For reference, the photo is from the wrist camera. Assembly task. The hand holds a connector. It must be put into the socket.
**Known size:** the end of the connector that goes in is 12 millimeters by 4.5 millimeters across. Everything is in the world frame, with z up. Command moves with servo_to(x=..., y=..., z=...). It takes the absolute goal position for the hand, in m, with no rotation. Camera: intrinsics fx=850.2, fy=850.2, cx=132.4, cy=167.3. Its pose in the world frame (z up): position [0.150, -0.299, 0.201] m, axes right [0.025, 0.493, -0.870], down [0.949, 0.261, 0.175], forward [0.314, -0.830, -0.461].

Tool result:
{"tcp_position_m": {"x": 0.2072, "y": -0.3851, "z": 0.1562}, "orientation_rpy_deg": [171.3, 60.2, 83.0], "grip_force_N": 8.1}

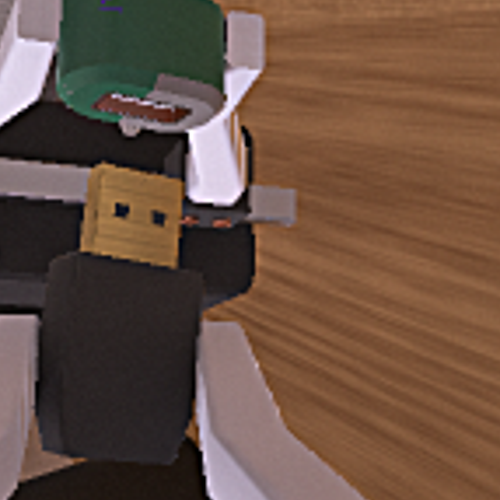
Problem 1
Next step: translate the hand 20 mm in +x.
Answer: servo_to(x=0.2272, y=-0.3851, z=0.1562)
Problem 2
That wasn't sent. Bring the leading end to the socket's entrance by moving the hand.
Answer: servo_to(x=0.2016, y=-0.3957, z=0.1491)
